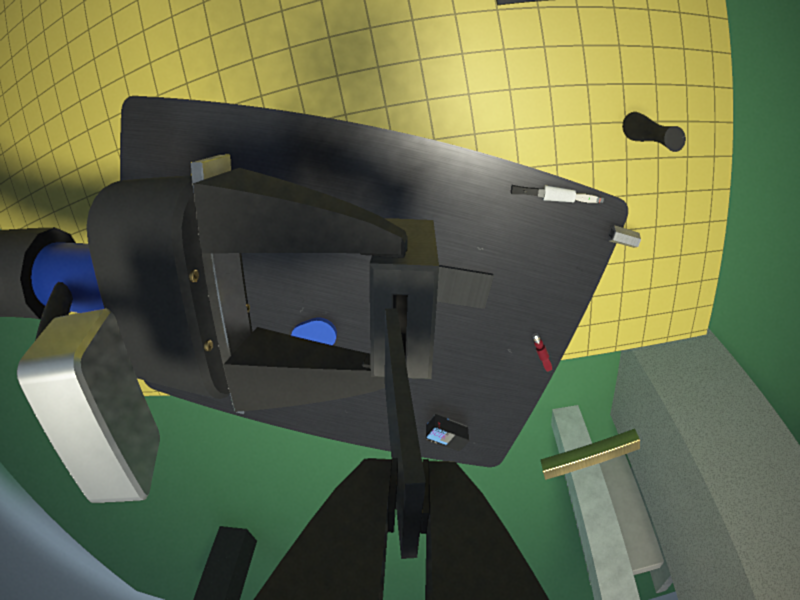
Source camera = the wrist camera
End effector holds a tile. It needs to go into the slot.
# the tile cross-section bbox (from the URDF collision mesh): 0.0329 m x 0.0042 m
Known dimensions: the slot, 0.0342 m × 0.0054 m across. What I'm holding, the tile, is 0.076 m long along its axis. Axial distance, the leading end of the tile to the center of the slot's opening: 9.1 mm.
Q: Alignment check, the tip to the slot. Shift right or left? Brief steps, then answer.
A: Tip at (390, 347), slot at (399, 335)
Gap along the axis ≈ 9.1 mm
Pushed straight in, it lands at (391, 335)
Its miss has a component of 7.5 px left
Scale that way ≈ 2.58 px/mm
Offset = 7.5 / 2.58 = 2.9 mm
So: right
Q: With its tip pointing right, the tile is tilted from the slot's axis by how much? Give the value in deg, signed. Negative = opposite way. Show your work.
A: Tip at (390, 347)
50 mm back along its center line: (402, 447)
If it were straight, that would be at (379, 445)
The difference has a component of 23.1 px right
At about 3.69 px/mm, that's 23.1 / 3.69 = 6.3 mm
Its tail end leans asin(6.3 / 50) = 7° that way, so its tip points left
So: -7
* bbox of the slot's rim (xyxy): [391, 295, 407, 371]
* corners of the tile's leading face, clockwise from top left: (384, 308), (396, 308), (395, 382), (384, 383)
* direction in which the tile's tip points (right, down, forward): [-0.08, -0.45, 0.89]
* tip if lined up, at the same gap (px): (398, 347)
